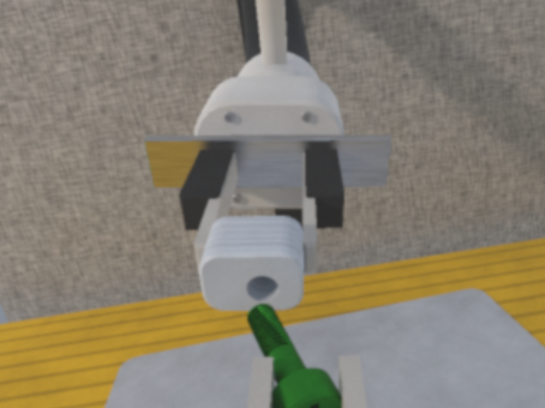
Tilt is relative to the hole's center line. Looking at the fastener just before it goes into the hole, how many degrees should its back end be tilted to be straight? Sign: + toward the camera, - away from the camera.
-4°
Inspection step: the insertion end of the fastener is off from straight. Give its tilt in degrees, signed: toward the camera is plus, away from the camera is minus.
-4°
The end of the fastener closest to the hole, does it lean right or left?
It leans left.
